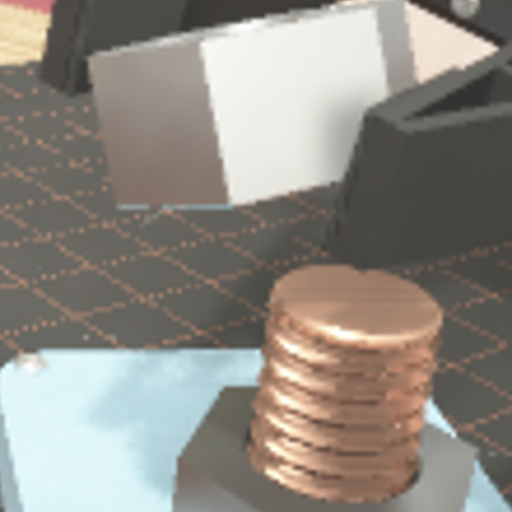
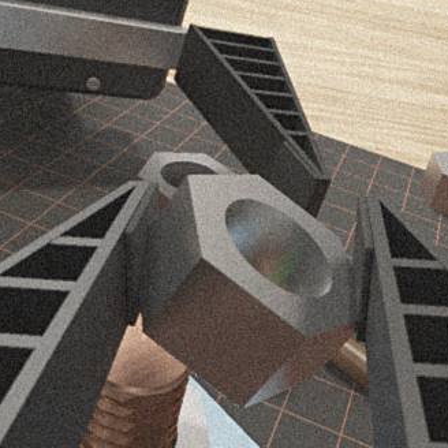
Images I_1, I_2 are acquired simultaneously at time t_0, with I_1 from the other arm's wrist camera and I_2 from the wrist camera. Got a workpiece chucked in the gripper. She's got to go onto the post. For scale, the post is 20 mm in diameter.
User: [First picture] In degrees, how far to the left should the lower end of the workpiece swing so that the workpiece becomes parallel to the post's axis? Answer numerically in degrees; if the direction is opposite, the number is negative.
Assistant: 19
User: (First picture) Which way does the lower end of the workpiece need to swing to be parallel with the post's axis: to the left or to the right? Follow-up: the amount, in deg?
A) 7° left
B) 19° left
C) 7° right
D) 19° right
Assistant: B
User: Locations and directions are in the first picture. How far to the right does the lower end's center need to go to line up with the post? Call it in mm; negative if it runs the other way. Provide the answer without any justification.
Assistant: 11
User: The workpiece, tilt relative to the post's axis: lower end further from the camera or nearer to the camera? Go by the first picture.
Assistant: Nearer
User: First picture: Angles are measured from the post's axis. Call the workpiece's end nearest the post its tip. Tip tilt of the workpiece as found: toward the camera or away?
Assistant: As found, the tip is tilted 10° toward the camera.
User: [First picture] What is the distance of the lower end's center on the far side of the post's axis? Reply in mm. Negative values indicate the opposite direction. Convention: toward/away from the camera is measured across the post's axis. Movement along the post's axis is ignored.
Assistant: 6
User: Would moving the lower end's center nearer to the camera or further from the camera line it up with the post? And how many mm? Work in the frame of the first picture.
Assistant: Nearer, 6 mm
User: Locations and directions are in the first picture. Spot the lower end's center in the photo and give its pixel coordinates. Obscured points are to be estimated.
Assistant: (276, 174)
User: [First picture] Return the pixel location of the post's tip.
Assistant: (358, 298)
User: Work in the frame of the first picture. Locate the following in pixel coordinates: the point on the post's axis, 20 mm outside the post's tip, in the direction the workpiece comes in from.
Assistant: (386, 128)
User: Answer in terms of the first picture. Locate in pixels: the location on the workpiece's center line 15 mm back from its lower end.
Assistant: (252, 43)
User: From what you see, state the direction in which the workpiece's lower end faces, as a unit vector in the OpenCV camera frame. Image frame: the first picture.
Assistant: [0.18, 0.97, 0.14]
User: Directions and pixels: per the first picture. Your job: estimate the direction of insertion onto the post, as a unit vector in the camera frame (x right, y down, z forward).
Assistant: [-0.12, 0.93, 0.34]
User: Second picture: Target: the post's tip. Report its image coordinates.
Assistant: (138, 348)
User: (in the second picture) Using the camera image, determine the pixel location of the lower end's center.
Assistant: (222, 314)
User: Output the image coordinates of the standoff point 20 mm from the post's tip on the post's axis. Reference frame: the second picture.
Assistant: (158, 254)
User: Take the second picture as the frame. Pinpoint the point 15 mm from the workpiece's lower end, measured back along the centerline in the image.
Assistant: (272, 254)
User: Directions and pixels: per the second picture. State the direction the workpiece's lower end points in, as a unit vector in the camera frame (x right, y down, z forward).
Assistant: [-0.56, 0.74, 0.36]
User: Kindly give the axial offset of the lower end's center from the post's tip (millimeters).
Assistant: 11 mm
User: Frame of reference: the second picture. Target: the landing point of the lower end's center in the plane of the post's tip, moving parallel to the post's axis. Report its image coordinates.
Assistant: (209, 363)
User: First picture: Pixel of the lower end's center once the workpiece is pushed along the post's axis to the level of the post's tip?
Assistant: (263, 263)
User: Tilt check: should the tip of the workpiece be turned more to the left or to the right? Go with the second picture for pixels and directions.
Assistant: right
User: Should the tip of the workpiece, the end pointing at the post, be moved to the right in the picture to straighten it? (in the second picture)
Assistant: Yes
